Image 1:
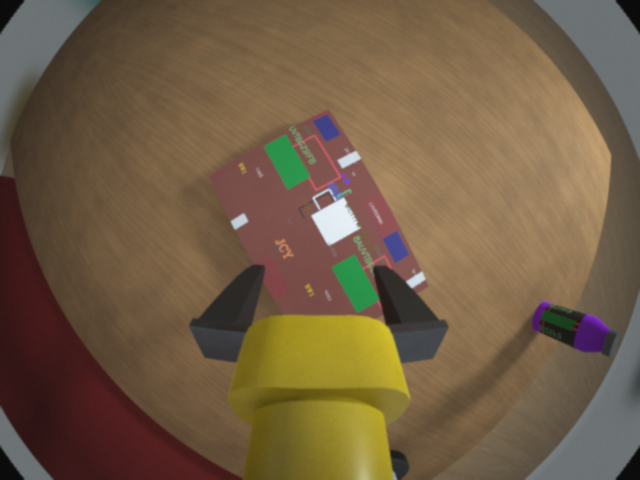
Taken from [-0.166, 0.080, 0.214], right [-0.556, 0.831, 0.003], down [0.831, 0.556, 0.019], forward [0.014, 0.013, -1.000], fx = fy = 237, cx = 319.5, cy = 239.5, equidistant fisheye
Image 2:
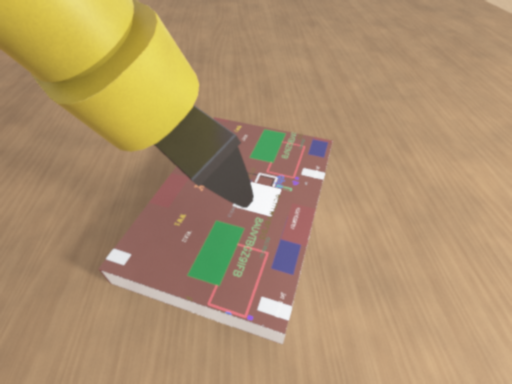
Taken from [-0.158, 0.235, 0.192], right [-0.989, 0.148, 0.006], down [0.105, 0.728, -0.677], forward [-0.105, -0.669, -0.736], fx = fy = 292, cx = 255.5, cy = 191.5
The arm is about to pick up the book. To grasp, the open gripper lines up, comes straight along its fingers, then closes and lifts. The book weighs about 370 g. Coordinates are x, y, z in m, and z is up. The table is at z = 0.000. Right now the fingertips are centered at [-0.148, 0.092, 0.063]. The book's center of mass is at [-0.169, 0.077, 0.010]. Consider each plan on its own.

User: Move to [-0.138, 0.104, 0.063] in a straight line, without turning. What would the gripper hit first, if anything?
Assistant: Nothing

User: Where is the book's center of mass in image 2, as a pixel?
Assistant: [239, 200]

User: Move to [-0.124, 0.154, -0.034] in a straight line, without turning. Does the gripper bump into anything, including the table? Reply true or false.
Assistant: true

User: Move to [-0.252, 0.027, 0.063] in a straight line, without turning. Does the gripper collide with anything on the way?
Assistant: No
